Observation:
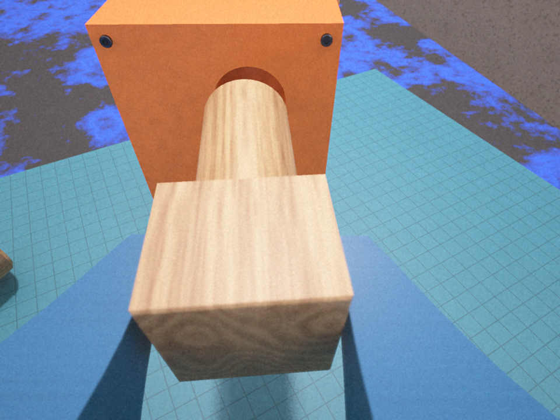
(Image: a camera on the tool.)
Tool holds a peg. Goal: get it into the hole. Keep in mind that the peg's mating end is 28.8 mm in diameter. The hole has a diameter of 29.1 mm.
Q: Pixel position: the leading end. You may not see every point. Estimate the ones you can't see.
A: [246, 115]
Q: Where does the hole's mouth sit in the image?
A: [250, 101]
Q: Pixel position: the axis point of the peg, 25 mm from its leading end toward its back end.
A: [246, 162]
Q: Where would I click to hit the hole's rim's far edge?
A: [246, 130]
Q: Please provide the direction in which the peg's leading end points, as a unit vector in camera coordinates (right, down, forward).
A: [-0.07, -0.74, 0.66]
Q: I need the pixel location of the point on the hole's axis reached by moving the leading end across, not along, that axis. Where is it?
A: [246, 132]
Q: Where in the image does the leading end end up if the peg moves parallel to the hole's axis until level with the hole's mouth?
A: [249, 84]
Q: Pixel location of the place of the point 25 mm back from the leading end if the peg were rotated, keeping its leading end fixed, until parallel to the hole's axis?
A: [241, 162]
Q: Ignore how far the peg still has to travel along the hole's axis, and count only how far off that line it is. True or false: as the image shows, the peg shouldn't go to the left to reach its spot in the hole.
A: True
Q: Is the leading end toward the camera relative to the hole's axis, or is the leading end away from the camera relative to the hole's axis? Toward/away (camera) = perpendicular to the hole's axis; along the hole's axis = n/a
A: toward
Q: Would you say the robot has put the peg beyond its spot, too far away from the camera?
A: No
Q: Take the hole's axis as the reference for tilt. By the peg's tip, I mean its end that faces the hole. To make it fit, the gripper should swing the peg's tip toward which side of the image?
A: Right
